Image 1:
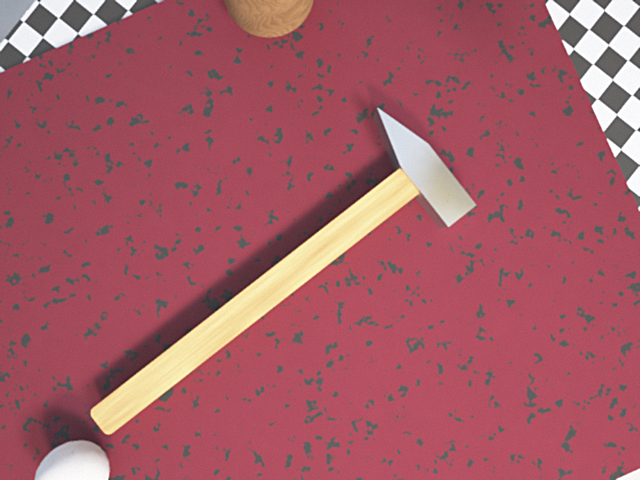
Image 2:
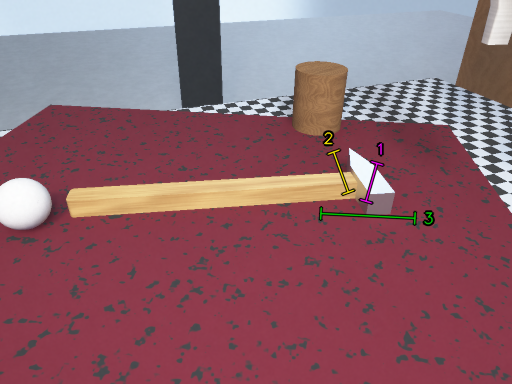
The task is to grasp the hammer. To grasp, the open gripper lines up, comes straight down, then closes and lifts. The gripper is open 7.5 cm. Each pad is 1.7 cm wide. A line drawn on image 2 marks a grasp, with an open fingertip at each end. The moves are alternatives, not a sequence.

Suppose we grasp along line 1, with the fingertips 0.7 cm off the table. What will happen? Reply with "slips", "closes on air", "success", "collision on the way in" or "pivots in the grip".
collision on the way in

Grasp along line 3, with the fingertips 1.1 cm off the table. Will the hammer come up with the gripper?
No
